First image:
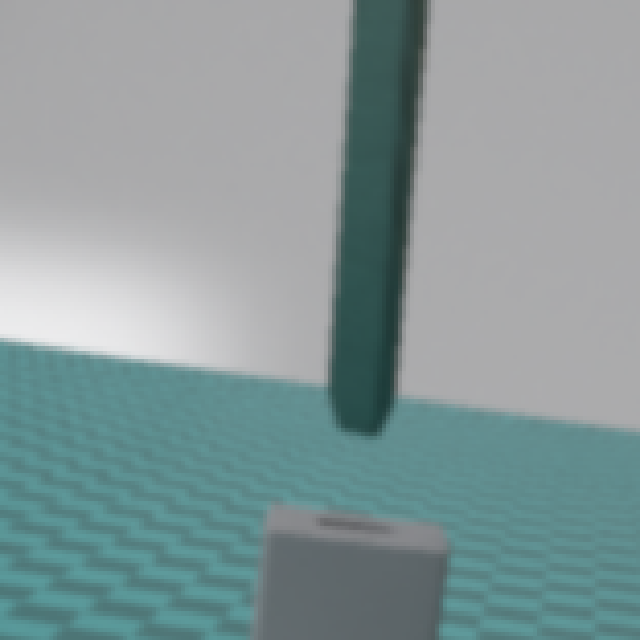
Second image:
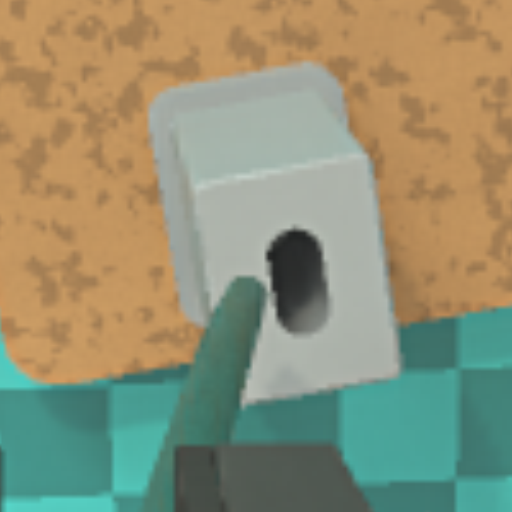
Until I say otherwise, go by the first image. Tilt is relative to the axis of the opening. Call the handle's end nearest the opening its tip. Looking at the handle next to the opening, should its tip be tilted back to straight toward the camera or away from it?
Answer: Its tip should be tilted back toward the camera.

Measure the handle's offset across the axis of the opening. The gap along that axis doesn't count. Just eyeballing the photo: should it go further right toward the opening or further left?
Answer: It should go further right.

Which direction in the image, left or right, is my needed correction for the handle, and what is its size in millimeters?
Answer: Right, 1.2 mm

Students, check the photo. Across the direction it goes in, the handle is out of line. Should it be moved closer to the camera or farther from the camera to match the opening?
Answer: Farther

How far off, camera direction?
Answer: 6.2 mm too close to the camera.

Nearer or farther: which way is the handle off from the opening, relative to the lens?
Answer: Nearer

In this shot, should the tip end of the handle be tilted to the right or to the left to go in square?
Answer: It should be tilted to the left.

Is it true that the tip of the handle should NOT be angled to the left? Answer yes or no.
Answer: no

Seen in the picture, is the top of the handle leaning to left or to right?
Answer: left
